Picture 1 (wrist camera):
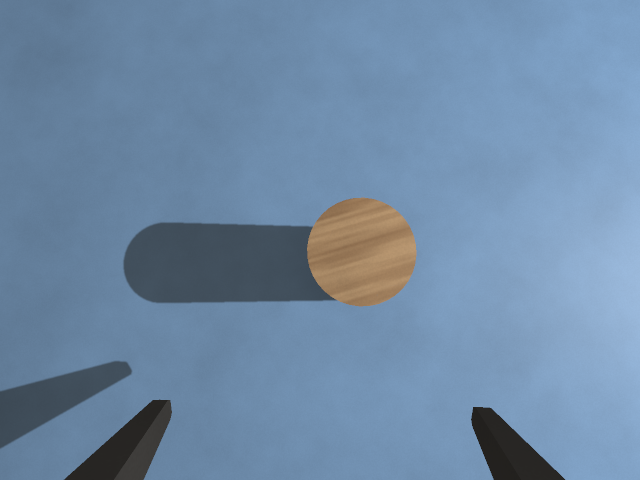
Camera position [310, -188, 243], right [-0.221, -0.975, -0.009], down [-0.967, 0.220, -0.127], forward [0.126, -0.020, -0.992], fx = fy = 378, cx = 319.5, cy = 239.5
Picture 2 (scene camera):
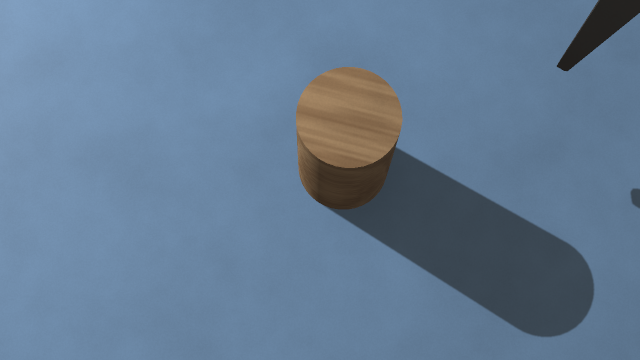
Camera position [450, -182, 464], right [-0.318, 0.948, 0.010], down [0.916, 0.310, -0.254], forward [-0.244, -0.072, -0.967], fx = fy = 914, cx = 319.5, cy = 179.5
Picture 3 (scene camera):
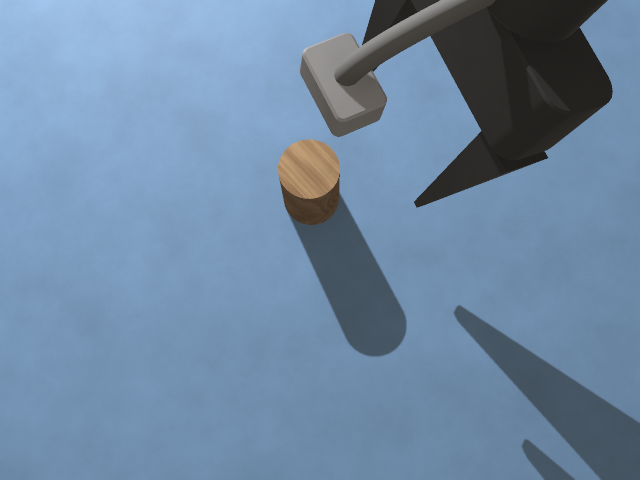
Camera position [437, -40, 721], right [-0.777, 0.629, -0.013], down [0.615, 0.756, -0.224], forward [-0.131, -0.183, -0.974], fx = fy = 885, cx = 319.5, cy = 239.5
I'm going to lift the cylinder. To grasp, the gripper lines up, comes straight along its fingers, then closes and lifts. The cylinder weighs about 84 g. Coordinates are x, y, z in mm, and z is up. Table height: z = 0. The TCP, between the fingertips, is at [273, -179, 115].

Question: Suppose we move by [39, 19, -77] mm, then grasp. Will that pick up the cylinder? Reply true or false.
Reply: false

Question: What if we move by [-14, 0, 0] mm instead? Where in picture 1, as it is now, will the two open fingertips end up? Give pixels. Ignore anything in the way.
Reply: [178, 450] and [483, 458]

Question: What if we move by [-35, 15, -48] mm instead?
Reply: [194, 462] and [416, 468]

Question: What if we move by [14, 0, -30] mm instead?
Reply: [194, 348] and [433, 353]

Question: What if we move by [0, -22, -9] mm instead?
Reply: [243, 383] and [523, 389]
